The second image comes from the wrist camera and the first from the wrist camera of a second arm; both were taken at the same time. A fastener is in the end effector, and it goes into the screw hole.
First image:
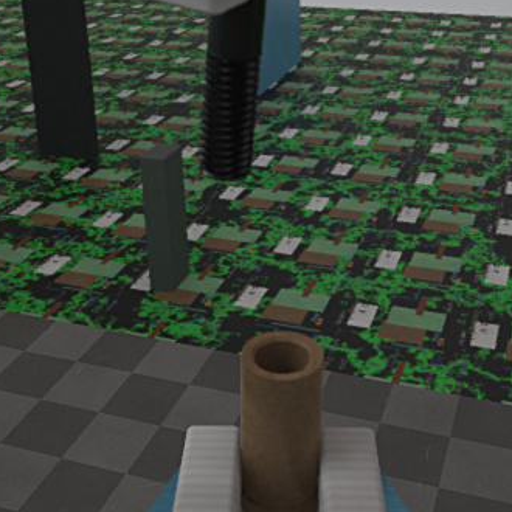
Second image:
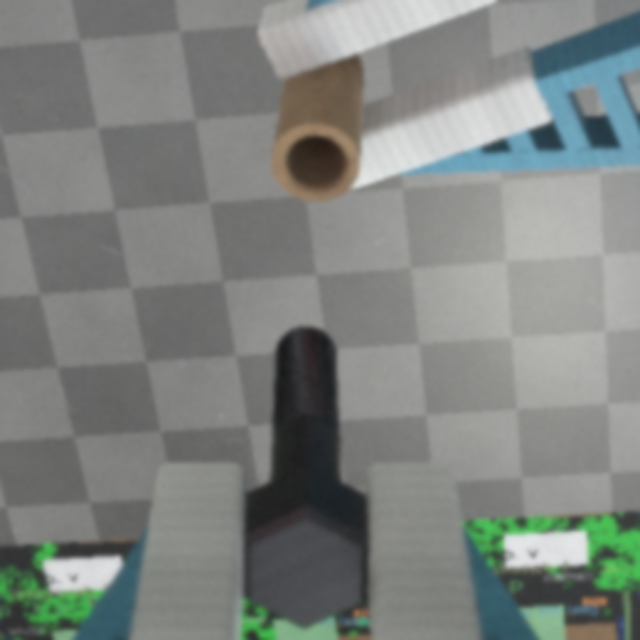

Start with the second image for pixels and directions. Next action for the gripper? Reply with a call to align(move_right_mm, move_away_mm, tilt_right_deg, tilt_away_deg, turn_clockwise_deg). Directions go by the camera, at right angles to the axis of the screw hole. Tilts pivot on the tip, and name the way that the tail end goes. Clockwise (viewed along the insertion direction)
align(-1.0, -9.8, -3, 7, 0)
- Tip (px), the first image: (225, 169)
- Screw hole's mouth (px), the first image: (282, 354)
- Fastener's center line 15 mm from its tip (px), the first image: (232, 76)
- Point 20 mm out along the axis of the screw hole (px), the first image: (284, 238)
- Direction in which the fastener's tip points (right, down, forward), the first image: [-0.10, 0.91, 0.41]
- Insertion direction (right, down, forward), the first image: [-0.02, 0.95, 0.32]
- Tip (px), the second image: (305, 351)
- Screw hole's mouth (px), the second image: (315, 163)
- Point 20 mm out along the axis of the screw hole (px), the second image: (308, 243)
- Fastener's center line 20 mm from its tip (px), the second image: (305, 450)
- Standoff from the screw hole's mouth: 29.2 mm
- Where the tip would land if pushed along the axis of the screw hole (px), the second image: (317, 221)
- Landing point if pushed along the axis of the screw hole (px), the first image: (226, 338)

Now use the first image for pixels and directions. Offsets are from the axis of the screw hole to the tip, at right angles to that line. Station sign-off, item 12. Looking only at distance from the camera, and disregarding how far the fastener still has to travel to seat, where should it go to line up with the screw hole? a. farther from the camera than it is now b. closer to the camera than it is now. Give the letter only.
b

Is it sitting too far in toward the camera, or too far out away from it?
Too far out away from it
